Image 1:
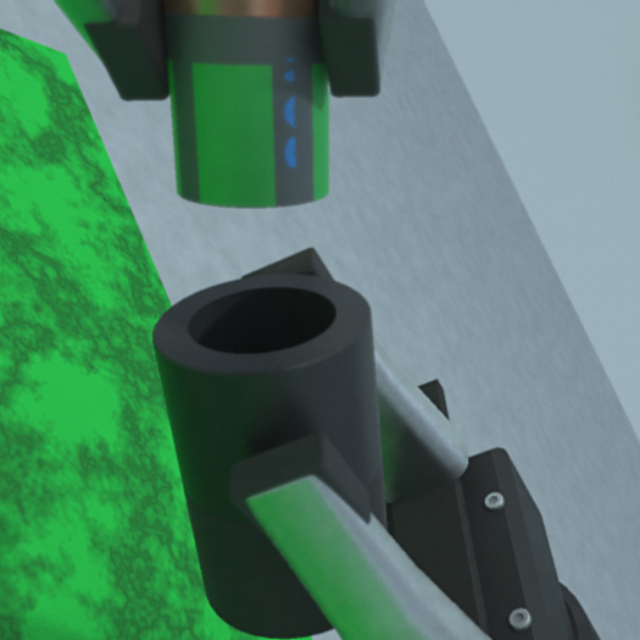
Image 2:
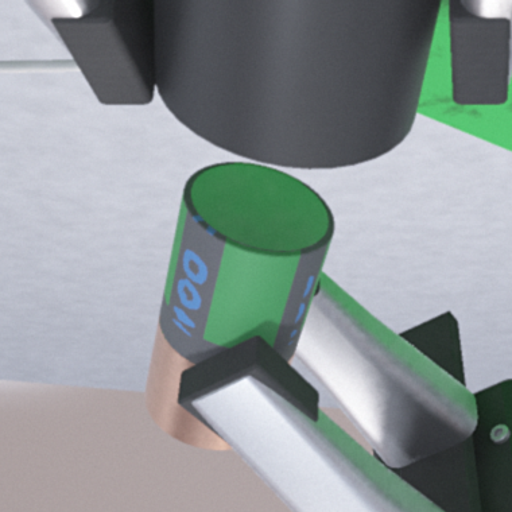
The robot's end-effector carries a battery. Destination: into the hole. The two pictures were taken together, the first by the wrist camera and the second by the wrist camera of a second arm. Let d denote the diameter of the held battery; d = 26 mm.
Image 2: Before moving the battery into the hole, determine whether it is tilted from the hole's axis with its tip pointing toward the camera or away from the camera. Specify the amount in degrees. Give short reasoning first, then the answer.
Tip at (261,206)
30 mm back along its center line: (229,331)
If it were straight, that would be at (249,326)
The difference has a component of 8.7 px toward the camera
At about 3.78 px/mm, that's 8.7 / 3.78 = 2.3 mm
Its back end leans asin(2.3 / 30) = 4° that way, so its tip points away from the camera
So: Away, 4°
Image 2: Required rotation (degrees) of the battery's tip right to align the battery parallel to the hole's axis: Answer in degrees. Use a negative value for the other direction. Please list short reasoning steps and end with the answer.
Tip at (261,206)
30 mm back along its center line: (229,331)
If it were straight, that would be at (249,326)
The difference has a component of 20.1 px left
At about 5.36 px/mm, that's 20.1 / 5.36 = 3.8 mm
Its back end leans asin(3.8 / 30) = 7° that way, so its tip points right
So: -7
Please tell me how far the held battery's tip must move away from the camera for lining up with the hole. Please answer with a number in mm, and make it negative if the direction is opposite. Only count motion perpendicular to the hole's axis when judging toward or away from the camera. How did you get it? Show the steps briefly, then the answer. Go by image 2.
Image 2: tip at (261,206), hole at (289,89)
Image 1: tip at (254,192), hole at (262,318)
Let g be the gap along the axis, d the offset away from image 2's camera, and s the offset to the right in image 2
s ≈ -2.5 mm
In image 2 it looks 19.8 mm out along the axis: 0.84 g - 0.55 d = 19.8
In image 1 it looks 1.5 mm across the axis (right is positive): -0.98 d - 0.17 s = 1.5
Solving: g = 22.9 mm, d = -1.1 mm
So: 1.1
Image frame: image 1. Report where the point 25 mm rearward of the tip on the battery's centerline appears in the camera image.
(248,38)
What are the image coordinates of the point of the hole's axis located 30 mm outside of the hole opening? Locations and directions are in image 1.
(240,157)
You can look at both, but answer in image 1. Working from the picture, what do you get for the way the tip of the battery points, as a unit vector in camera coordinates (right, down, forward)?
[-0.03, 0.92, 0.38]
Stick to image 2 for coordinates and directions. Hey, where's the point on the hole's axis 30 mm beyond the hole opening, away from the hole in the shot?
(273,235)
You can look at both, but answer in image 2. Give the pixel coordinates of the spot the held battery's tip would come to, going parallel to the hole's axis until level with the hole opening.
(272,90)
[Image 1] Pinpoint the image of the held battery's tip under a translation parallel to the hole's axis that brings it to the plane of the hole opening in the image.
(270,311)
